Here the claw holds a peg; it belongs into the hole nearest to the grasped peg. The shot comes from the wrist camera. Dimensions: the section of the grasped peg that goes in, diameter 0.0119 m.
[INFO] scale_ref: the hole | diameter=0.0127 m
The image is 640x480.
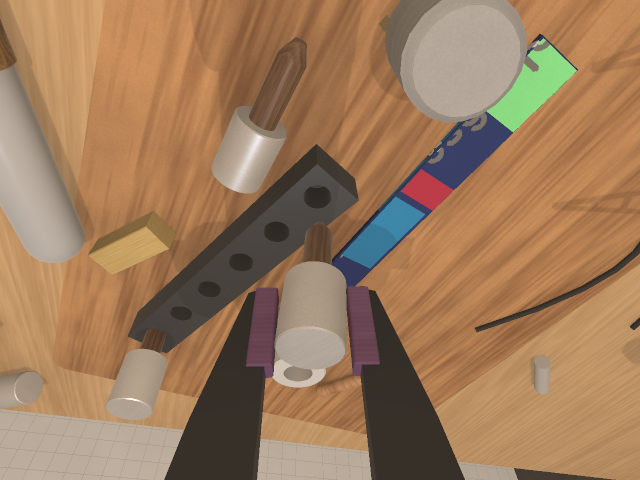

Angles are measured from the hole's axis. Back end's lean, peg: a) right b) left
b
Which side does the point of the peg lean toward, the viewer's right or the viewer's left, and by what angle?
The viewer's right, 4.1°
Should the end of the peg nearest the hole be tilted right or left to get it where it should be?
left
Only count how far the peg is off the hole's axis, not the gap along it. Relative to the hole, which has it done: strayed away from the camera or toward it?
away
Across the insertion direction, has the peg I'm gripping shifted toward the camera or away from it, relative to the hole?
It has shifted away from the camera.
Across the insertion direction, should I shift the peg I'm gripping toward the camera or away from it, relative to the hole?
I should shift it toward the camera.
